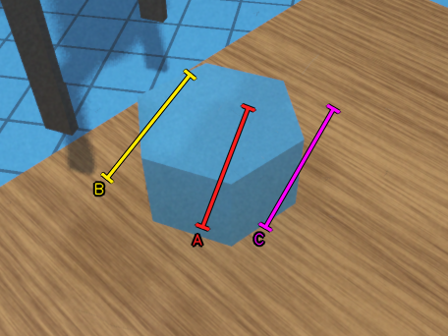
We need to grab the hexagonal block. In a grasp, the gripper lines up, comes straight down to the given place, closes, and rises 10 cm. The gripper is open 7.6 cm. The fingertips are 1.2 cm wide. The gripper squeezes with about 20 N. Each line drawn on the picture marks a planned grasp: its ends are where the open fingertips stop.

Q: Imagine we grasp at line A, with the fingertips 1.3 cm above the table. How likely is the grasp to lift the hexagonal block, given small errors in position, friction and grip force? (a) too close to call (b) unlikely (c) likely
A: c
